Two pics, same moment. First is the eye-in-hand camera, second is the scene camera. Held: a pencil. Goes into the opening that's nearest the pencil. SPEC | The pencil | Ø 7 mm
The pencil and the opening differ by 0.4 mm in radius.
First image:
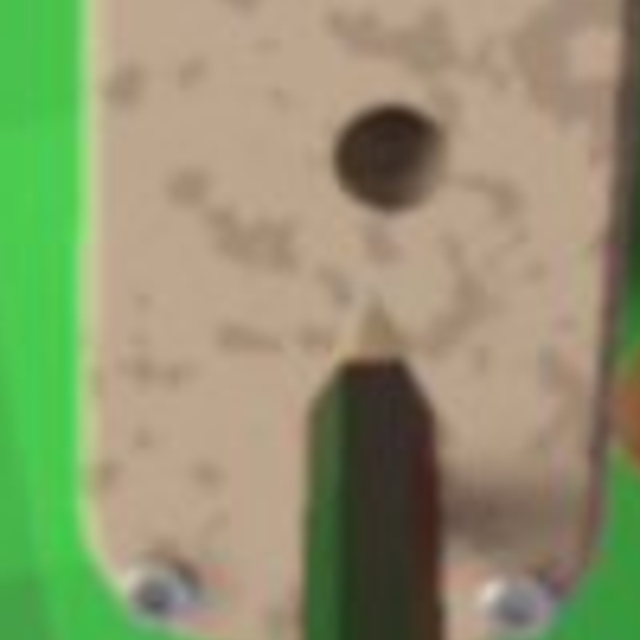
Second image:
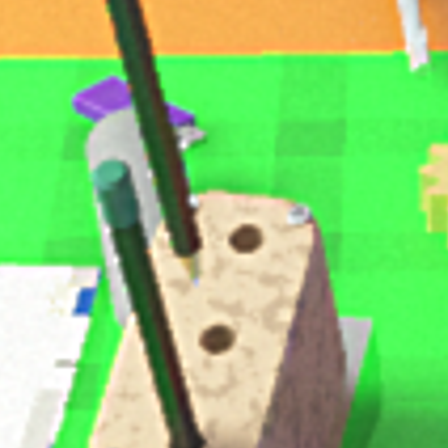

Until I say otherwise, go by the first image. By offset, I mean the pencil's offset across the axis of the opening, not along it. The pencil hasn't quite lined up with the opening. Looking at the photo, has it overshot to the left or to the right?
It has overshot to the left.
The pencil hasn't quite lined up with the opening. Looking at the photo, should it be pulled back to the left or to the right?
It should be pulled back to the right.
